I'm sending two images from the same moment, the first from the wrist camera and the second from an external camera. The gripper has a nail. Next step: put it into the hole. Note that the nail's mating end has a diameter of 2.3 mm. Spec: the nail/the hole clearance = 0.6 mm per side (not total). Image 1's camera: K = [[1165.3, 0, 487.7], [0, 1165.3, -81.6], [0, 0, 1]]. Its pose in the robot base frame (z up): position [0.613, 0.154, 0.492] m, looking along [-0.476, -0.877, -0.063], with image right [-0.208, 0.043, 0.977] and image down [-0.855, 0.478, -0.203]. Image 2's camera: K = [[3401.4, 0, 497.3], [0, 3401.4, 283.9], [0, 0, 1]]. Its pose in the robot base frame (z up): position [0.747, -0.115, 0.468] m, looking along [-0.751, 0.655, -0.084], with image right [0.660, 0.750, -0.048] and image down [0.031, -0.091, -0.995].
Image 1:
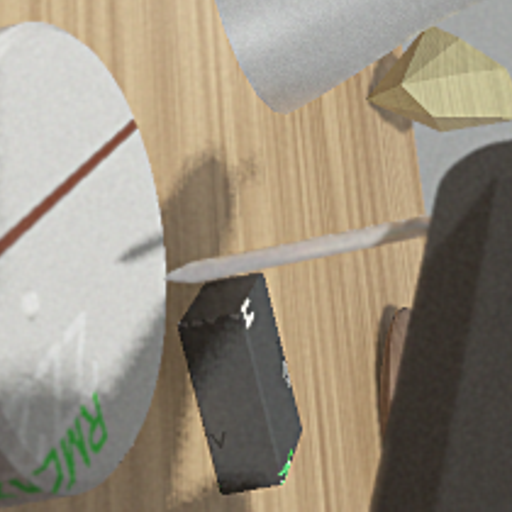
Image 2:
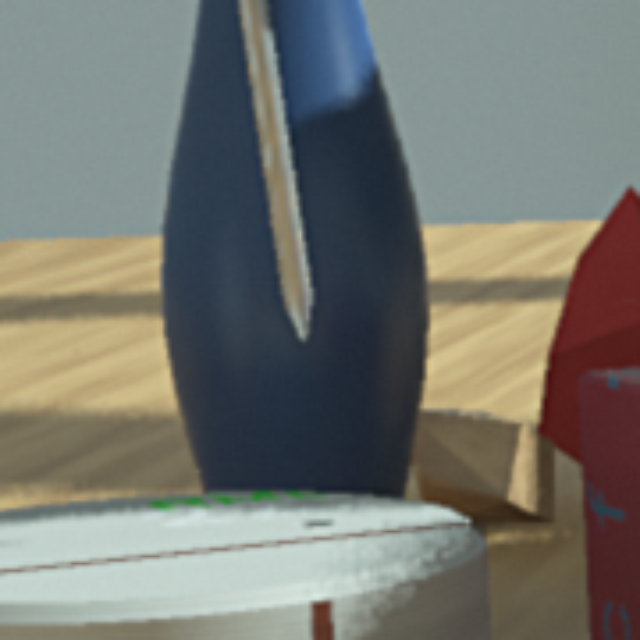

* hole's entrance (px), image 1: (30, 303)
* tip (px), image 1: (163, 278)
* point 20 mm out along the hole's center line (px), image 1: (202, 271)
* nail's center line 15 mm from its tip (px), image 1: (296, 251)
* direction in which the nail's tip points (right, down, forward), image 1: [-0.98, 0.19, -0.03]
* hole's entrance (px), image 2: (313, 523)
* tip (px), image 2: (304, 339)
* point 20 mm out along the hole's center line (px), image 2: (301, 285)
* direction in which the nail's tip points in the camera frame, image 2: [0.14, 0.99, 0.09]
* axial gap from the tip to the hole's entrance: 15.5 mm
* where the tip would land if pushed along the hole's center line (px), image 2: (313, 523)
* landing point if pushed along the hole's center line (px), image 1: (30, 304)

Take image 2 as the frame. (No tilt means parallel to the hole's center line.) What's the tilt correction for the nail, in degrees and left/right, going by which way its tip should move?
6° left

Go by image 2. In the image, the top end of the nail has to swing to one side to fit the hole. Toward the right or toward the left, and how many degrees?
Toward the right, 6°
